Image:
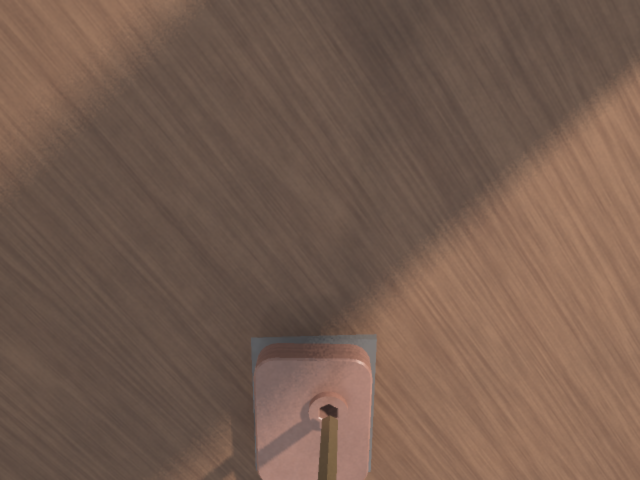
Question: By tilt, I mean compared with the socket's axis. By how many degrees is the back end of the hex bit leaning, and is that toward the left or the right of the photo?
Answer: 1.9°, toward the left.
